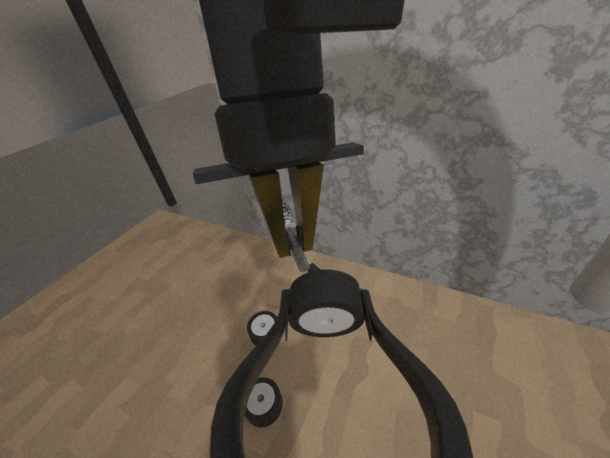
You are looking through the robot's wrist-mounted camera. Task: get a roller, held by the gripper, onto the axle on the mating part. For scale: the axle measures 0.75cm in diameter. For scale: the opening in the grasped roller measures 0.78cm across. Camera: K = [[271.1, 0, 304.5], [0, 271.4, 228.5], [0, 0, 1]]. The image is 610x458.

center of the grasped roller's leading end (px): (324,289)
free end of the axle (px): (304,268)
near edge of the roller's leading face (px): (317,269)
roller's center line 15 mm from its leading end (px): (325,312)
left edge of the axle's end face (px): (299,270)
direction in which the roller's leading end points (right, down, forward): [0.00, -0.71, 0.70]
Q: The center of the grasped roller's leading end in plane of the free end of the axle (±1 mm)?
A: no
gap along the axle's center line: 18.3 mm
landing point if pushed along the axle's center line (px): (314,266)
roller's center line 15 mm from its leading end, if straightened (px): (334,310)
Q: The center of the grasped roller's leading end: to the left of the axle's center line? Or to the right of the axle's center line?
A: right
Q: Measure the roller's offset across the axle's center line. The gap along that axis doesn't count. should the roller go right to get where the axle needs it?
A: no
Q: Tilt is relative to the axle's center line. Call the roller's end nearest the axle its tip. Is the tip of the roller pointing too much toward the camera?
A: No
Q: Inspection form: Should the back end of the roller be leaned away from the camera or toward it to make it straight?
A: The back end should be leaned 5° away from the camera.
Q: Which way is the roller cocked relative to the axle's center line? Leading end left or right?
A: right
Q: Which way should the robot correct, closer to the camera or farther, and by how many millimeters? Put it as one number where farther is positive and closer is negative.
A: -2.3 mm
